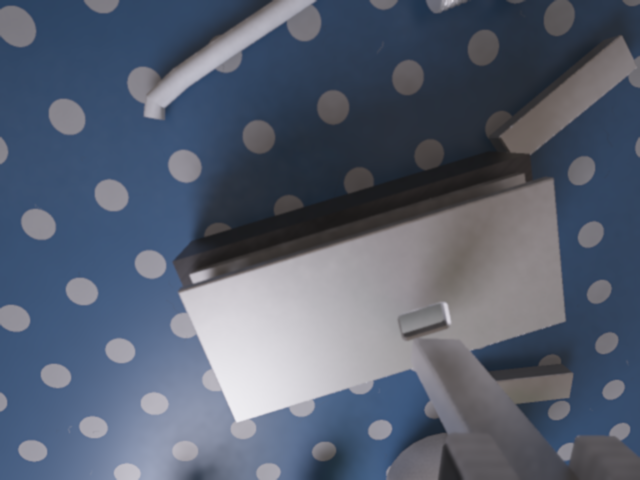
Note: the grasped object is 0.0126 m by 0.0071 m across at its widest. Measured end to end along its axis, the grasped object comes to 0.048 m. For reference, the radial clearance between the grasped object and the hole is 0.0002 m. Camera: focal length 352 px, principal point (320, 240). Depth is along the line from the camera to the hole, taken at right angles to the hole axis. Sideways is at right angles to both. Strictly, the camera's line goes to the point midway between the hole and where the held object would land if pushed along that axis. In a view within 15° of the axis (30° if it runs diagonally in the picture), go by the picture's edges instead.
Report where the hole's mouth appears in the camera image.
(424, 321)
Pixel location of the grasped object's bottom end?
(435, 350)
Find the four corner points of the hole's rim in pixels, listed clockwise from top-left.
(399, 316), (444, 303), (449, 326), (404, 339)
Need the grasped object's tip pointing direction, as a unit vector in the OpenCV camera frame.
[-0.03, -0.21, 0.98]
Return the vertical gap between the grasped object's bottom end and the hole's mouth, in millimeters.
8.0
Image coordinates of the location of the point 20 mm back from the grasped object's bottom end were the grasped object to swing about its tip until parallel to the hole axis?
(474, 405)
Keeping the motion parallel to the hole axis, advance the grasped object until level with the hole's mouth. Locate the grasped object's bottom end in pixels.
(423, 334)
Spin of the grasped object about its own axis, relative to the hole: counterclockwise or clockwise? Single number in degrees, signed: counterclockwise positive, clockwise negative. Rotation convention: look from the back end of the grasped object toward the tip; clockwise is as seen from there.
-19
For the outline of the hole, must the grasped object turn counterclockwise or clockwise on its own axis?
counterclockwise
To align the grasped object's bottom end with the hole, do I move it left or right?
right
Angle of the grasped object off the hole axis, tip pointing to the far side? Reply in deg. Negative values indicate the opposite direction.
5
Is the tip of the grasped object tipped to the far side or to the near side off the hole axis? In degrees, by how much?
5 degrees to the far side
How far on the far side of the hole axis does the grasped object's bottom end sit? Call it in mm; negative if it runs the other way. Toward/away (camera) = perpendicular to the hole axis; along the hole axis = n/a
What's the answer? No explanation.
3.2
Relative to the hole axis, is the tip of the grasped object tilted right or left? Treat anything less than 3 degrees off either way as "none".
none
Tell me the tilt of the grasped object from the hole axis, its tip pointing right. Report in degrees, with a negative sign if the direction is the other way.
1
